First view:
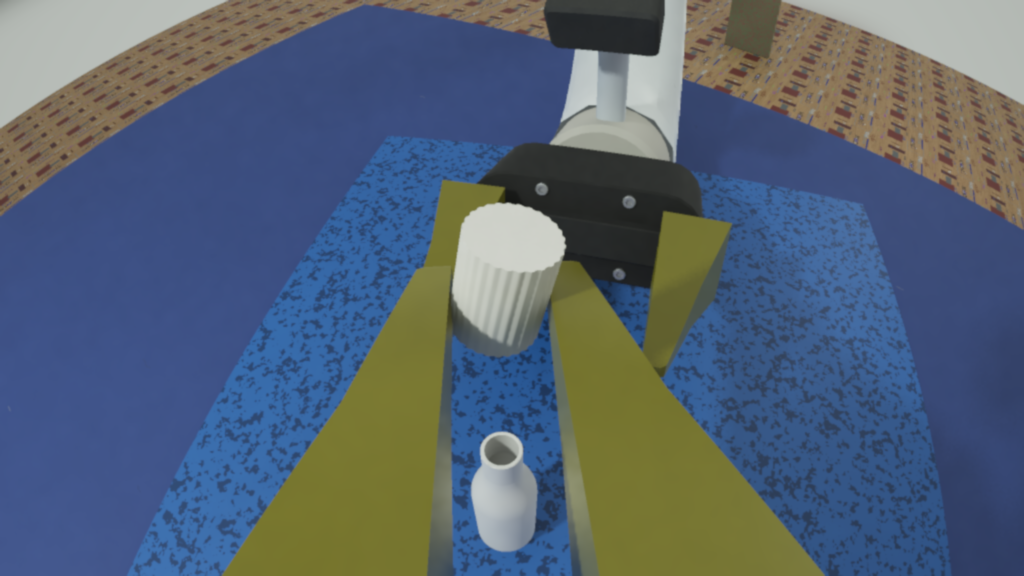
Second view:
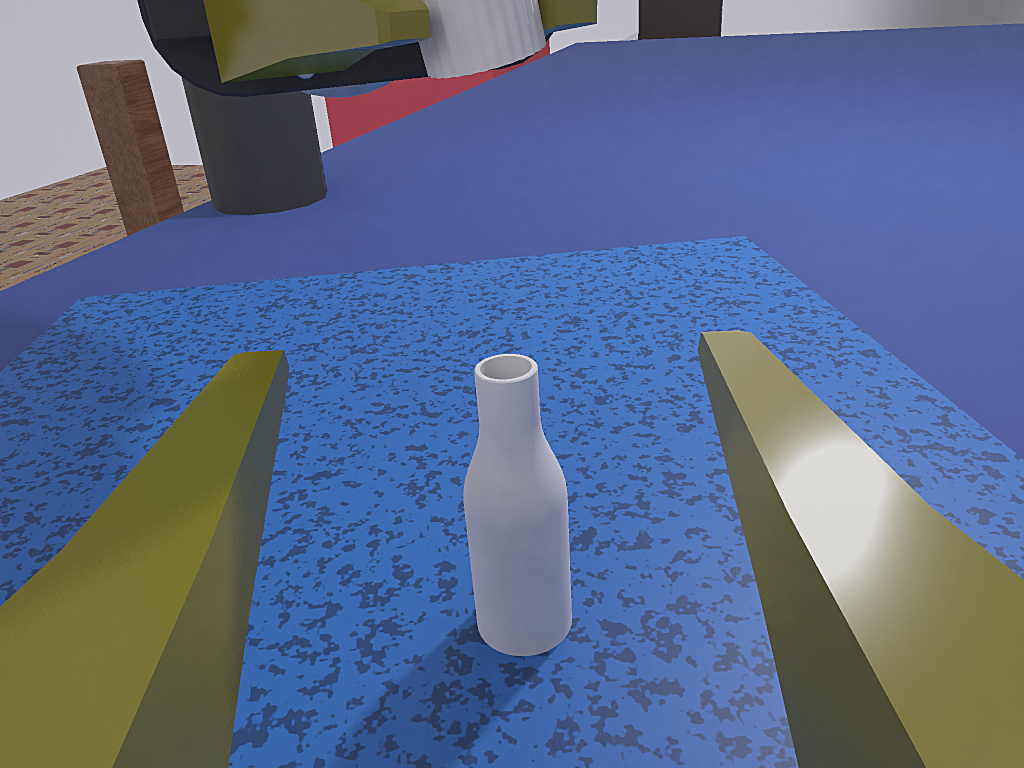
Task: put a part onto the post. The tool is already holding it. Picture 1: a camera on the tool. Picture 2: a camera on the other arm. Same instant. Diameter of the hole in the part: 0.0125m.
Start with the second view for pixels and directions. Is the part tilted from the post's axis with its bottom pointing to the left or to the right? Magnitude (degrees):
right, 10°
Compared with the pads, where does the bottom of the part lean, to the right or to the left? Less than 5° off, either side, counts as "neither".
right
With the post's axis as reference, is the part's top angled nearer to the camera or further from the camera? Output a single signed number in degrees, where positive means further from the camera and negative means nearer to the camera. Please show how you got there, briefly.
If it were straight, the part would be seen about 85° from end-on
It's seen about 81° from end-on
Its top leans 85 - 81 = 4° nearer to the camera, so its bottom points further from the camera
=> -4
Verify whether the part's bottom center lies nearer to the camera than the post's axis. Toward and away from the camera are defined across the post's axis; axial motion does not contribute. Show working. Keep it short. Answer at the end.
The second view: bottom at (486, 58), post at (505, 367)
The first view: bottom at (494, 320), post at (501, 450)
Let g be the gap along the axis, d the offset away from the second view's camera, and s the offset to the right in the second view
s ≈ 0.6 mm
In the second view it looks 46.4 mm out along the axis: 0.89 g + 0.45 d = 46.4
In the first view it looks 25.6 mm out along the axis: 0.45 g - 0.84 d + 0.31 s = 25.6
Solving: g = 53.1 mm, d = -1.8 mm
=> yes
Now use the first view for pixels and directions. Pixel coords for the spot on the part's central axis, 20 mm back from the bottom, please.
(511, 246)
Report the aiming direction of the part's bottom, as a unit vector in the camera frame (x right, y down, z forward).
[-0.17, 0.69, 0.71]
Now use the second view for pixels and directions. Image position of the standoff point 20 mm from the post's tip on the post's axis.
(498, 263)
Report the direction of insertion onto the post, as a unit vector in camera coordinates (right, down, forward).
[0.06, 0.88, 0.47]
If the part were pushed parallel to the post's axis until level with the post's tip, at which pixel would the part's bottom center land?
(509, 371)
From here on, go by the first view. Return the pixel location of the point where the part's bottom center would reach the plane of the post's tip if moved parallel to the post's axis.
(501, 444)
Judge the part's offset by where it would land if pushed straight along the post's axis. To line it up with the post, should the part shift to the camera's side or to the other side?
the camera's side
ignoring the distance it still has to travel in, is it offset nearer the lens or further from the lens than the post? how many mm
further from the lens, 1.8 mm
